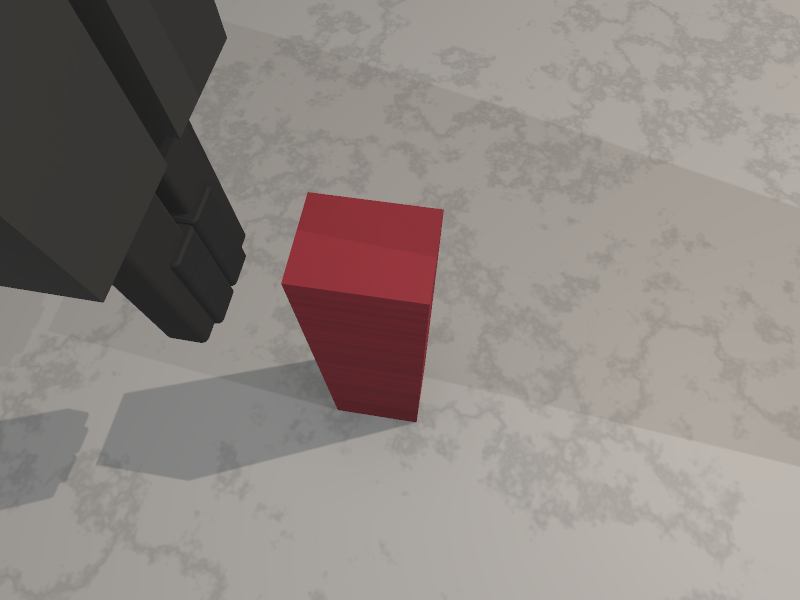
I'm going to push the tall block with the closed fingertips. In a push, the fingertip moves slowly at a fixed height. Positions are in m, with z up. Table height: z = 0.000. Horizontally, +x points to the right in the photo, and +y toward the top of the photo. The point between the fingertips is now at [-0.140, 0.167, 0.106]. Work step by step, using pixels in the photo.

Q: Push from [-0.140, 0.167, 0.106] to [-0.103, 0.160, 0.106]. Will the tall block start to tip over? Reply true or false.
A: Center of mass: [376, 337]
Path: [209, 284] to [364, 308]
The push is 0.106 m up, and the edge of the base is 0.019 m past the center of mass.
Tipping takes table friction over about 0.2, and most tables have more.
Answer: true
